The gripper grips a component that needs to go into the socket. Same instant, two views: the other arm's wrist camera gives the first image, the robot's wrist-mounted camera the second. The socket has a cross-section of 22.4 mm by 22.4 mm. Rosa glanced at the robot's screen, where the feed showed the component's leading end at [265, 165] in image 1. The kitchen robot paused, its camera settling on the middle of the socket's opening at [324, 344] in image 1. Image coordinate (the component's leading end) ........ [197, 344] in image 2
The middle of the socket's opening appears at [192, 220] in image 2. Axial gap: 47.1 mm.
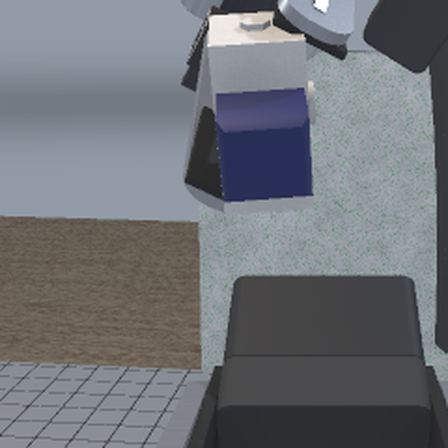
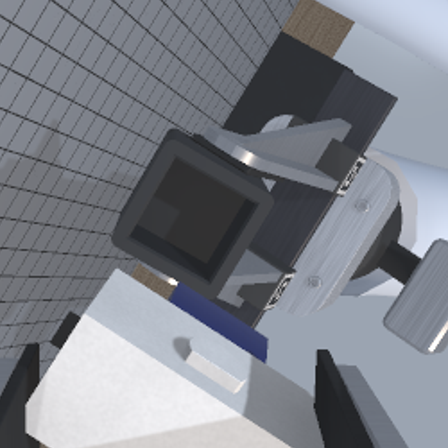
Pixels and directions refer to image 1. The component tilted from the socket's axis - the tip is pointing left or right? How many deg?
5° right
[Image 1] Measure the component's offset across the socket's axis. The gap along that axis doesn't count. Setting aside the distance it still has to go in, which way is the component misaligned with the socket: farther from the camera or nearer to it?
Nearer
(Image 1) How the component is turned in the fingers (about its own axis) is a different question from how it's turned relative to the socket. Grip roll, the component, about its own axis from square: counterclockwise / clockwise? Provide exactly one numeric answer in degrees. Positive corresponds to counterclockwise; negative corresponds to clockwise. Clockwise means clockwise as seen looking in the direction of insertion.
-31
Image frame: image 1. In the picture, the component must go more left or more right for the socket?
More right
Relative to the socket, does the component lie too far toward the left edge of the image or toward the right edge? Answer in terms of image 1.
It lies too far toward the left edge.
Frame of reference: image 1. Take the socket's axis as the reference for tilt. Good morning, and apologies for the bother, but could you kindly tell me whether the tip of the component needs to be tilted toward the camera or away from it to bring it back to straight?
Away
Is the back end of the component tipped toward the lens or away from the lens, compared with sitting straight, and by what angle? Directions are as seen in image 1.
Away from the lens, 6°
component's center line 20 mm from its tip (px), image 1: [263, 127]
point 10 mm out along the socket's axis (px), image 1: [324, 307]
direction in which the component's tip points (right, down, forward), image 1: [0.09, 0.47, -0.88]
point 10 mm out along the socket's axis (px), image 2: [192, 229]
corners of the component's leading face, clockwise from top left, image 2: [184, 287], [256, 334], [210, 399], [140, 353]
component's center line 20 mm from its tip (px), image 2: [184, 386]
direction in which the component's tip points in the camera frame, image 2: [0.14, -0.20, 0.97]
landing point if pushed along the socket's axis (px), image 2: [194, 278]
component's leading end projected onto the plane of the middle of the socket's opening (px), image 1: [251, 309]
